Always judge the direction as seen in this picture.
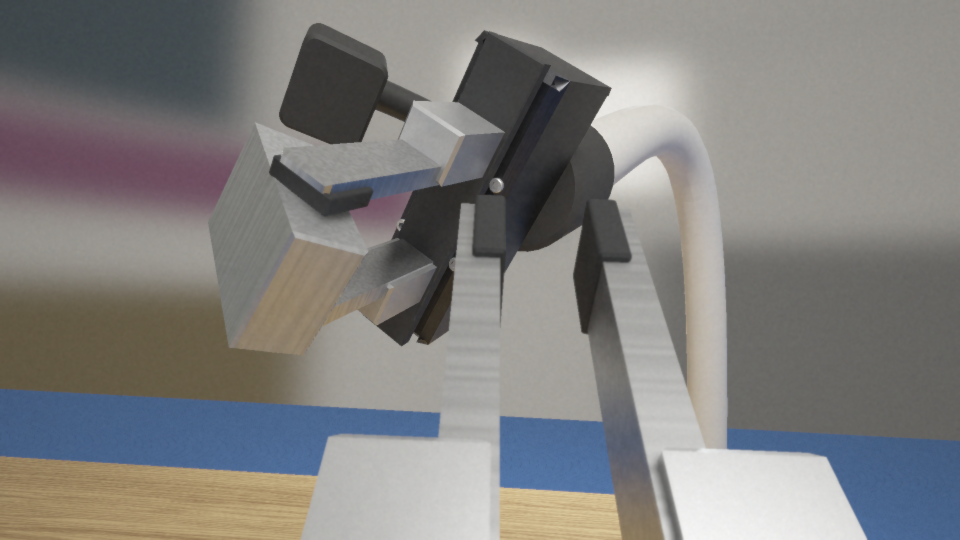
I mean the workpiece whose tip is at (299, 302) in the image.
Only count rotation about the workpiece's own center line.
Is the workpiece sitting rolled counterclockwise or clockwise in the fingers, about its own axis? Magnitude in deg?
Clockwise, 9 degrees
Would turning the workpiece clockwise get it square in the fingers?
No
